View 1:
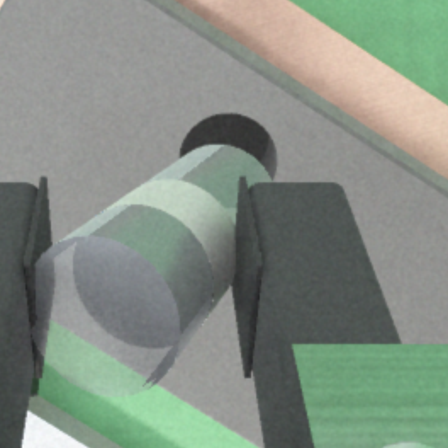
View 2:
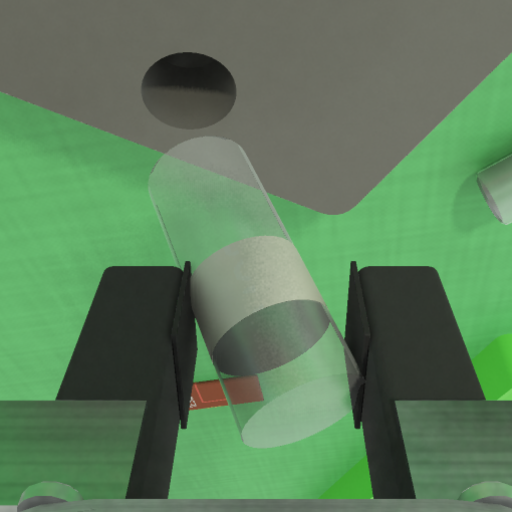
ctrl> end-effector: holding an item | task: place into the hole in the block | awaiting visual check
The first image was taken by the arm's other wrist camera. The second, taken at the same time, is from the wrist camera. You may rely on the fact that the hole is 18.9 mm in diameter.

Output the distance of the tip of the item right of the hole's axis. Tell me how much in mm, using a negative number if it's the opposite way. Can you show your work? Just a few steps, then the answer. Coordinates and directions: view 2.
Tip at (197,173), hole at (189,92)
Gap along the axis ≈ 23.1 mm
Pushed straight in, it lands at (195,91)
Its miss has a component of 6.6 px right
Scale that way ≈ 5.06 px/mm
Offset = 6.6 / 5.06 = 1.3 mm
Final answer: 1.3
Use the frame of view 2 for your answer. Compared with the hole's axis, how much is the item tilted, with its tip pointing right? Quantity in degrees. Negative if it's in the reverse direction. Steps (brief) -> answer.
Tip at (197,173)
30 mm back along its center line: (257,307)
If it were straight, that would be at (200,316)
The difference has a component of 58.0 px right
At about 6.74 px/mm, that's 58.0 / 6.74 = 8.6 mm
Its back end leans asin(8.6 / 30) = 17° that way, so its tip points left
Final answer: -17
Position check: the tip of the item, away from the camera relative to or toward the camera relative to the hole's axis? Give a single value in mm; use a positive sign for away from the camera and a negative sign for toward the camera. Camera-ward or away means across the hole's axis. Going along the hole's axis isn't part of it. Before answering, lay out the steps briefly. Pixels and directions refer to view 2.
View 2: tip at (197,173), hole at (189,92)
View 1: tip at (222,198), hole at (227,161)
Let g be the gap along the axis, d the offset away from view 2's camera, and s the offset to the right in view 2
s ≈ 1.3 mm
In view 2 it looks 13.8 mm out along the axis: 0.61 g + 0.79 d - 0.01 s = 13.8
In view 1 it looks 5.9 mm out along the axis: 0.26 g - 0.95 d - 0.18 s = 5.9
Solving: g = 22.9 mm, d = -0.2 mm
Final answer: -0.2
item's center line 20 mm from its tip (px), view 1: (183,236)
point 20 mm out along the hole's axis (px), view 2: (189,162)
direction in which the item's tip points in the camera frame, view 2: [-0.37, -0.73, 0.58]
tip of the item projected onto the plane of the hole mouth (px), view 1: (220,162)
